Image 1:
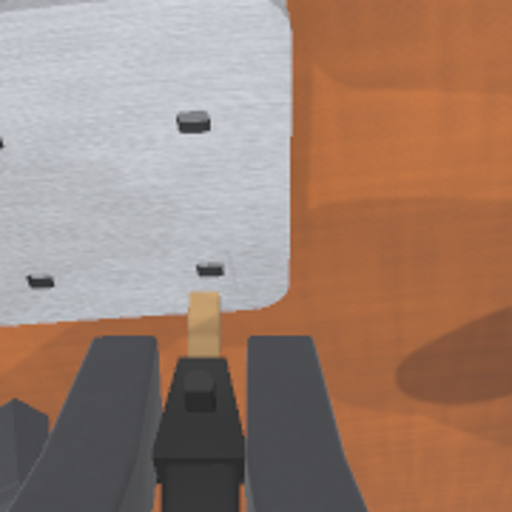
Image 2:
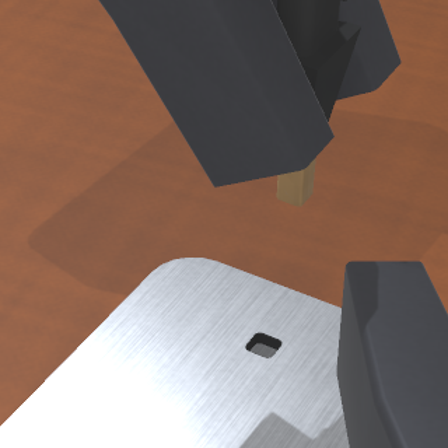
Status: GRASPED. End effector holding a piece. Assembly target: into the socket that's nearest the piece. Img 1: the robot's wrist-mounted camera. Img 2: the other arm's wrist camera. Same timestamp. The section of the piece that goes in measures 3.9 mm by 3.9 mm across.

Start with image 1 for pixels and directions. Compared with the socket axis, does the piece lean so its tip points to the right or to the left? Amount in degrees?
Right, 2°
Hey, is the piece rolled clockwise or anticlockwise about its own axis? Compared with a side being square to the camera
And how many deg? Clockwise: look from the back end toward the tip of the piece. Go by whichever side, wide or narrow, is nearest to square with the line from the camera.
Unclear from this view: probably between 14° clockwise and 22° anticlockwise. I'd look again from closer, or from another side.
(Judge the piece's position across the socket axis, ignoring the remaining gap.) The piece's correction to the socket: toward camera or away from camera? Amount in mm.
Toward camera, 2.7 mm.
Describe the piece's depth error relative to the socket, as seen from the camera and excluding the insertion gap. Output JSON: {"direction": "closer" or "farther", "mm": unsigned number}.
{"direction": "farther", "mm": 2.7}
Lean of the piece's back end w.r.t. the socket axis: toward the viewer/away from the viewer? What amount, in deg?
Away, 1°
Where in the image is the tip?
(204, 298)
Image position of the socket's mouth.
(193, 122)
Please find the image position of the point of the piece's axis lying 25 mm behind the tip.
(201, 484)
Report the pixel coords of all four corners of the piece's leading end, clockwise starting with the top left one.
(188, 290), (219, 290), (220, 306), (190, 306)
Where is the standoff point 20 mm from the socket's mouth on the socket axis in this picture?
(195, 236)
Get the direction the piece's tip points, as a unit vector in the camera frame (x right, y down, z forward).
[-0.01, -0.92, 0.40]
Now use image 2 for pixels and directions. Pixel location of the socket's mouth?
(263, 345)
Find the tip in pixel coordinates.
(294, 195)
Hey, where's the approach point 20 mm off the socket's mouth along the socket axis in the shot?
(270, 239)
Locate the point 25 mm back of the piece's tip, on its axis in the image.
(307, 24)
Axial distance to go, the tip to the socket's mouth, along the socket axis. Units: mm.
27.9 mm
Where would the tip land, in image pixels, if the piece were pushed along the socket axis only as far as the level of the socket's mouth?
(282, 348)
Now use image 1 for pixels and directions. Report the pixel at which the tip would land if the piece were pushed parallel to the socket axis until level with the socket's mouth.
(200, 134)
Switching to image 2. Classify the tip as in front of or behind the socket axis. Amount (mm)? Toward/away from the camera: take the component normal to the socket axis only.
In front, 0.4 mm
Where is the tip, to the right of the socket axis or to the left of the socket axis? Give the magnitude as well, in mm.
Right, 2.8 mm
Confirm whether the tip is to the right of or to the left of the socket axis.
Right
